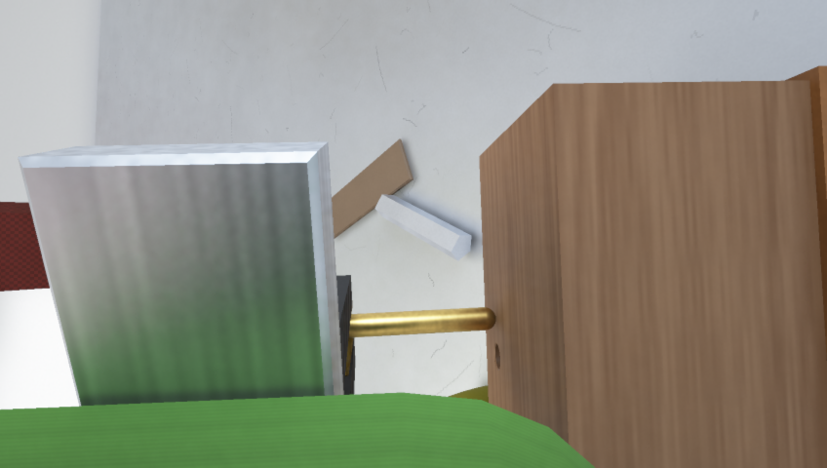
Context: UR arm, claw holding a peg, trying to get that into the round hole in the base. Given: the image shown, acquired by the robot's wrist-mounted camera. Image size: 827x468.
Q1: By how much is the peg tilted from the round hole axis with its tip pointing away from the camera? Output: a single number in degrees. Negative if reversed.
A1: -1
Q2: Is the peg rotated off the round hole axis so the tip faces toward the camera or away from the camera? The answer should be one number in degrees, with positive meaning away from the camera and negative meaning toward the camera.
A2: -1
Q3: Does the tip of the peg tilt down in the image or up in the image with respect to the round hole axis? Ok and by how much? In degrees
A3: 1 degree up
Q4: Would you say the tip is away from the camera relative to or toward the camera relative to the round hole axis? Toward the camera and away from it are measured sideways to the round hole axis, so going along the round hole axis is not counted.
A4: Toward
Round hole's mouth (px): (497, 356)
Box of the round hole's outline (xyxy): [494, 343, 500, 369]
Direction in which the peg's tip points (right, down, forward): [1.00, -0.04, 0.05]
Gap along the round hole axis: 0.02 cm
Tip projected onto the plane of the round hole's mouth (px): (496, 318)
